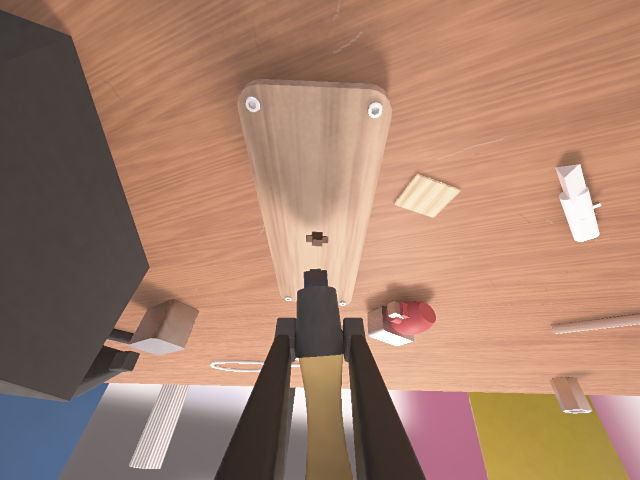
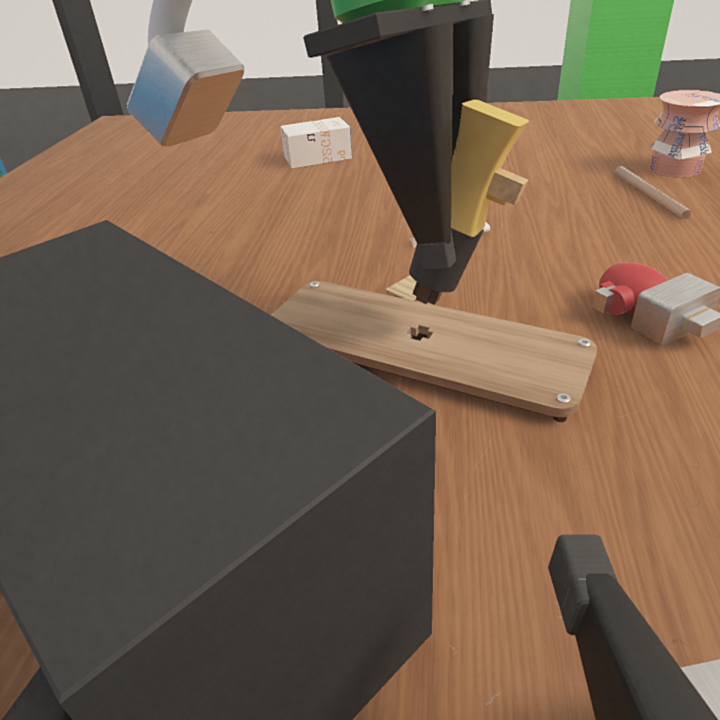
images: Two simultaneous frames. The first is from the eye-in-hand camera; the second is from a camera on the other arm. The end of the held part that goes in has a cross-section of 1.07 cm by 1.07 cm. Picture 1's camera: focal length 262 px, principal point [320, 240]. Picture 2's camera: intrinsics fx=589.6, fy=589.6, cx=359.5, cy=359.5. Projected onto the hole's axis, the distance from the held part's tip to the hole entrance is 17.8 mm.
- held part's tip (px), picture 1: [315, 272]
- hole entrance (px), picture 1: [316, 239]
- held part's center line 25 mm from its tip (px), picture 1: [318, 328]
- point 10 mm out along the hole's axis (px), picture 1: [314, 255]
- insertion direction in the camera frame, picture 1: [0.09, -0.77, 0.63]
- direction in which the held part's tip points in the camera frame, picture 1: [-0.07, -0.92, 0.39]
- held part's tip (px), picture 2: [425, 297]
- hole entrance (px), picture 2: [419, 332]
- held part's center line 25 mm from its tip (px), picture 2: [445, 244]
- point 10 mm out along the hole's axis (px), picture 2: [419, 313]
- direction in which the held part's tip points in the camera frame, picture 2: [-0.26, 0.77, 0.58]
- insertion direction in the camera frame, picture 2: [0.06, 0.80, 0.60]
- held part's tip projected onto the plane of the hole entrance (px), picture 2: [425, 332]
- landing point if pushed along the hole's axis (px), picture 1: [318, 242]
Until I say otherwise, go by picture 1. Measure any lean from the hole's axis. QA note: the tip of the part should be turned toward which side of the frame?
Right
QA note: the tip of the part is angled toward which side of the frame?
Left
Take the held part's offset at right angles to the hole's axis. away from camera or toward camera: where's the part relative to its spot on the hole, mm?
away from camera, 2 mm
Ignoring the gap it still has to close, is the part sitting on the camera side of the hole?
No
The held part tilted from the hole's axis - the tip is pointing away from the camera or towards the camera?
towards
